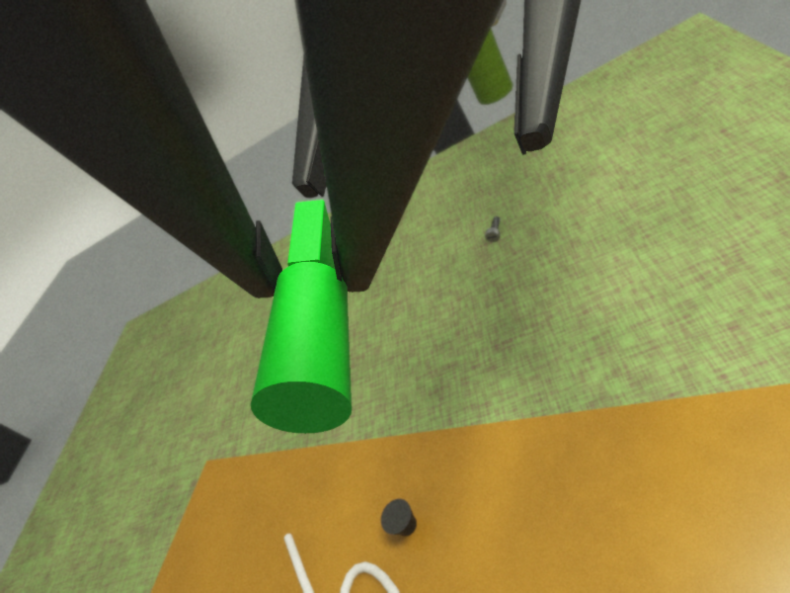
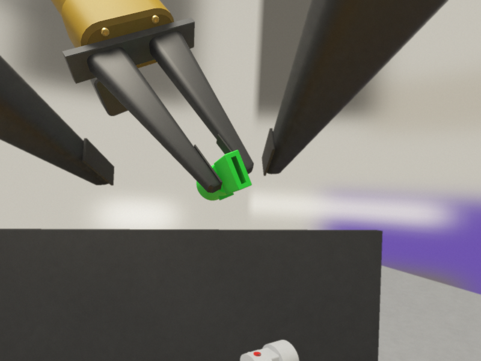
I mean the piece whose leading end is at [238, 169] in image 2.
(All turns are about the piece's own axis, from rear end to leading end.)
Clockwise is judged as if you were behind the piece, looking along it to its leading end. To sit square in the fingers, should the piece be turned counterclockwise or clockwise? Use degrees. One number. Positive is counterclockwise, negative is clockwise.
-6

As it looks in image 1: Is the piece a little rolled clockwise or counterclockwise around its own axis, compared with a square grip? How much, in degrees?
Counterclockwise, 6°

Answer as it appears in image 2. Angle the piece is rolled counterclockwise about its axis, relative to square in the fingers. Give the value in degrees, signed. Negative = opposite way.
-6
